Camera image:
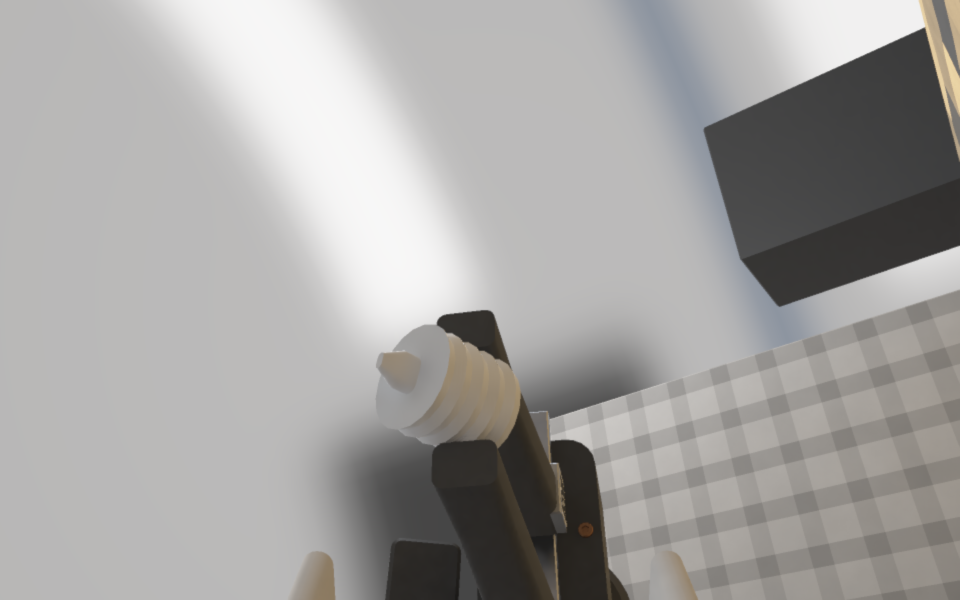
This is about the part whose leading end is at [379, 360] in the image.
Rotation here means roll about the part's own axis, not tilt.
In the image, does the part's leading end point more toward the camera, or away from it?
Toward

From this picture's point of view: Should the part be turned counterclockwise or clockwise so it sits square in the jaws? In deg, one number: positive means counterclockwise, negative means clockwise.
17
